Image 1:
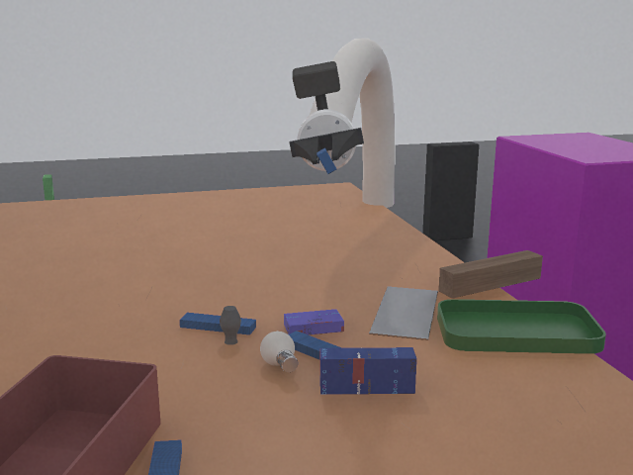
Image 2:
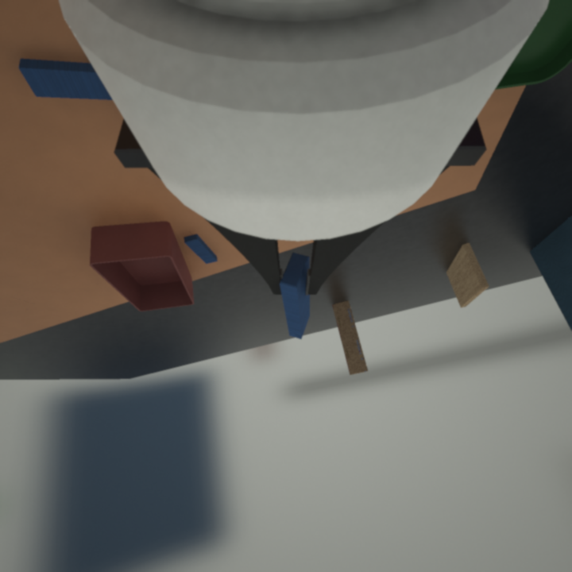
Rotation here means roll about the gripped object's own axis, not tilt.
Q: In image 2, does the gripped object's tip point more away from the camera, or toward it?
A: Away
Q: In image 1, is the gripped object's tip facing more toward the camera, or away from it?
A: Toward
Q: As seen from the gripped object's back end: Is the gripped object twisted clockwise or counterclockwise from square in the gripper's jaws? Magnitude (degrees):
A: 19 degrees clockwise
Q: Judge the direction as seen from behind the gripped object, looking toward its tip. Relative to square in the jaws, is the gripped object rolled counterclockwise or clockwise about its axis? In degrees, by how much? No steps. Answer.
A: 19 degrees clockwise
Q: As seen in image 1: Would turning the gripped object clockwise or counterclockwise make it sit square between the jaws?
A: Clockwise
